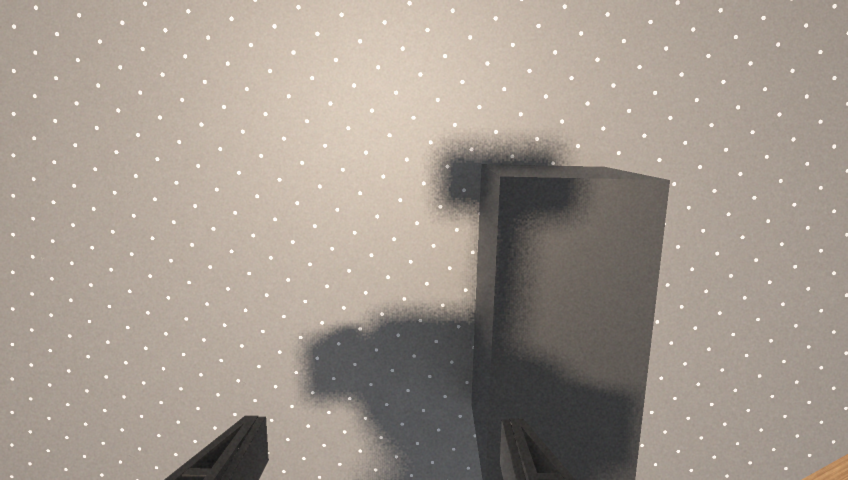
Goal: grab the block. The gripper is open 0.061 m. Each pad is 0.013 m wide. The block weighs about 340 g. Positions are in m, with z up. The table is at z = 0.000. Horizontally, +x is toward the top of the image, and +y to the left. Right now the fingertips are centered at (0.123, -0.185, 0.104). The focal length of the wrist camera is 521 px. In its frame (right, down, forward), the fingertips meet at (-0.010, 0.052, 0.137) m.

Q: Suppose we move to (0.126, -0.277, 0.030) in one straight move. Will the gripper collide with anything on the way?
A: Yes.

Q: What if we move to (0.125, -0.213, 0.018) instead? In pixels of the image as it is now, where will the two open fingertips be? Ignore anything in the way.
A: (395, 316) and (540, 317)

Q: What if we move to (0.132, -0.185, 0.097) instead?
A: (274, 393) and (497, 396)

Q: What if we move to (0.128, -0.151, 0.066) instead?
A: (200, 358) and (383, 360)

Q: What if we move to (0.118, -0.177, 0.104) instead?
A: (241, 452) and (471, 455)

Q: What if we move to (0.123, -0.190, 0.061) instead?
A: (321, 365) and (498, 367)

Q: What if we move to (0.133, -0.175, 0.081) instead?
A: (256, 362) and (457, 364)

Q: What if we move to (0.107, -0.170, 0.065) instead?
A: (263, 413) and (441, 416)
